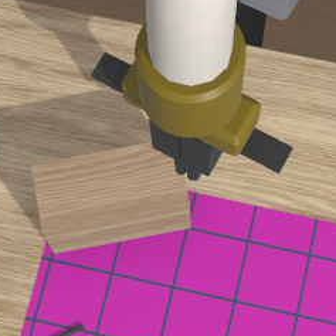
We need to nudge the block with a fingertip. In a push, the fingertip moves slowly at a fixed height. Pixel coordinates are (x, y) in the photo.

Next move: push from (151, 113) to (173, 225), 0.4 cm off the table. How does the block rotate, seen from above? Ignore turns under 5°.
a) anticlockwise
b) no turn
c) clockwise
c
